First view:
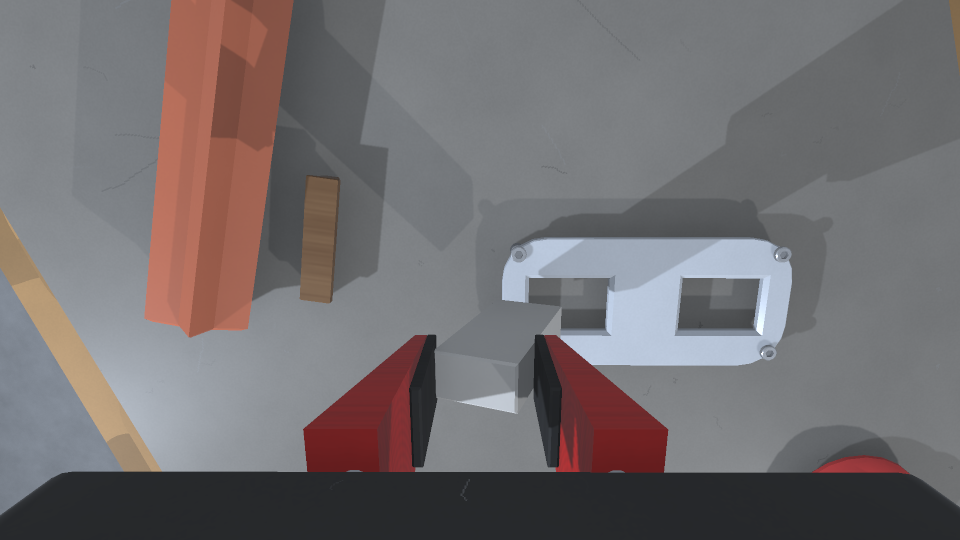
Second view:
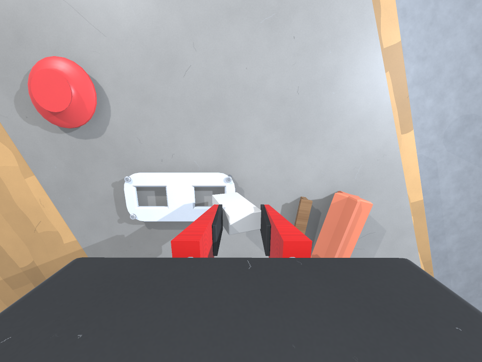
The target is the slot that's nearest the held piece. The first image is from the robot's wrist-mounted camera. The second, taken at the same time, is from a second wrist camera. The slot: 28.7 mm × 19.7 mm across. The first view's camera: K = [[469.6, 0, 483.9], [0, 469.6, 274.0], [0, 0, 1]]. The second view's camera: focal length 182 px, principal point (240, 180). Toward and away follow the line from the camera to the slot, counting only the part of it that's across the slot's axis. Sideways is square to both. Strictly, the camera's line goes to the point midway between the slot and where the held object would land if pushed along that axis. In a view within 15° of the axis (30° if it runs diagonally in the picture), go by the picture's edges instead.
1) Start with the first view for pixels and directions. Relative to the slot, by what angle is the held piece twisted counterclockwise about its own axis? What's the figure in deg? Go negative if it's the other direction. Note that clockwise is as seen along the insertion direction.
0

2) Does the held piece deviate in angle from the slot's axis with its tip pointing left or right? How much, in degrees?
20° right

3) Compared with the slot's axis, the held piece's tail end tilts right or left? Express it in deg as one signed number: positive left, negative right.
20
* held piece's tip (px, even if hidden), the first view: (528, 320)
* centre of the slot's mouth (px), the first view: (569, 305)
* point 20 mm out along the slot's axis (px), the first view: (579, 324)
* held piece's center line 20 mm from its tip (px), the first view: (509, 342)
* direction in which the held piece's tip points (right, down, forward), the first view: [0.37, -0.23, 0.90]
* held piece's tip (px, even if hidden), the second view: (224, 200)
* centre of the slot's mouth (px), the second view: (209, 197)
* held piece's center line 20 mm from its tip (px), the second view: (232, 208)
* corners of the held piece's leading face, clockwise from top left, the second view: (212, 195), (236, 192), (236, 205), (213, 208)
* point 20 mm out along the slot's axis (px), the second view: (205, 205)
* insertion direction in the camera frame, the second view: [0.00, -0.23, 0.97]
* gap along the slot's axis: 12 mm
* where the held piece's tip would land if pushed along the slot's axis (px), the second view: (226, 196)
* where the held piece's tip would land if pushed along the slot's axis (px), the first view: (525, 309)

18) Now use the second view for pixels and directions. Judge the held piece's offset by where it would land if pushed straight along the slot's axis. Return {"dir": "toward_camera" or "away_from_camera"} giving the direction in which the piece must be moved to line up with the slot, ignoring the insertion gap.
{"dir": "away_from_camera"}
